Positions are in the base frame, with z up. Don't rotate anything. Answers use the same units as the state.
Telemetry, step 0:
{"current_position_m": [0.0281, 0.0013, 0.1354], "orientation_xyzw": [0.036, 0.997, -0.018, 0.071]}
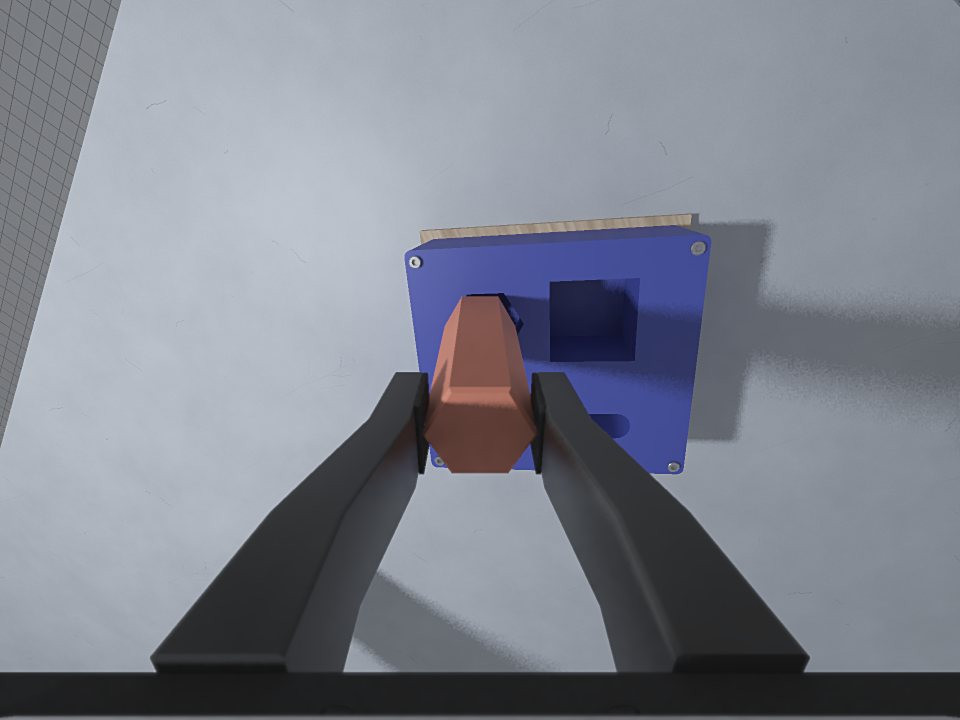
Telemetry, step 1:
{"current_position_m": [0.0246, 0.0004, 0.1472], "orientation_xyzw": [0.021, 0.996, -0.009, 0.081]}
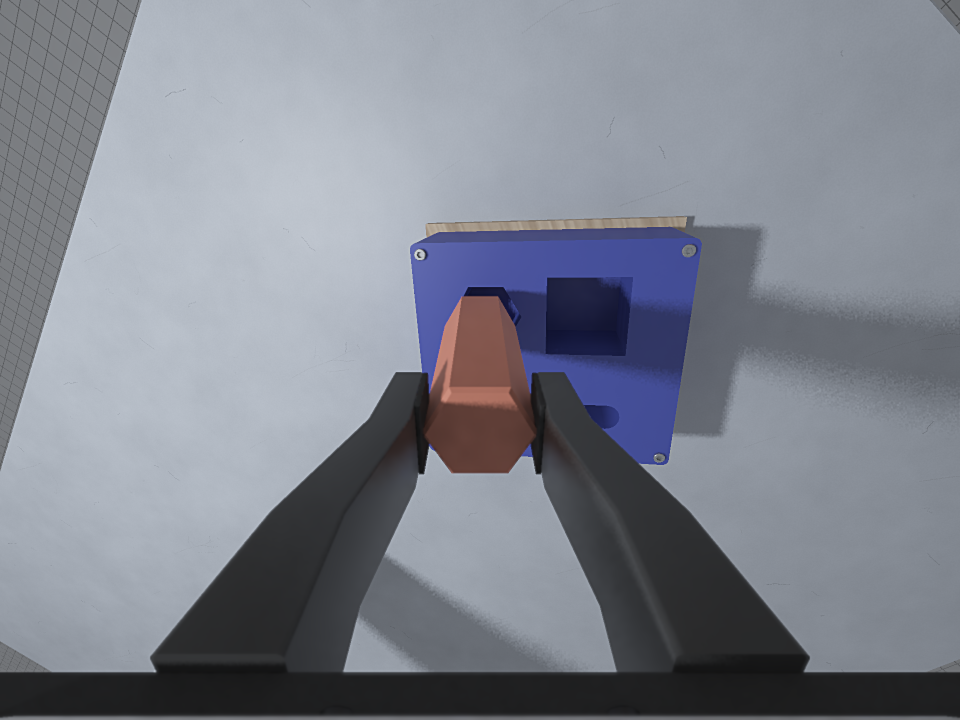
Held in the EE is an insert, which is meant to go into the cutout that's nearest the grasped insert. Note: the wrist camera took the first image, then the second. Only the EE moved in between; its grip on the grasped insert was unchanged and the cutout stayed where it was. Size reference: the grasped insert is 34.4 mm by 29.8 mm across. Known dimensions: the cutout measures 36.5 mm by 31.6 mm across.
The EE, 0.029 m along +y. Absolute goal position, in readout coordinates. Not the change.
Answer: [0.0246, 0.0294, 0.1472]
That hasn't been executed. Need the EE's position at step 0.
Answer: [0.0281, 0.0013, 0.1354]
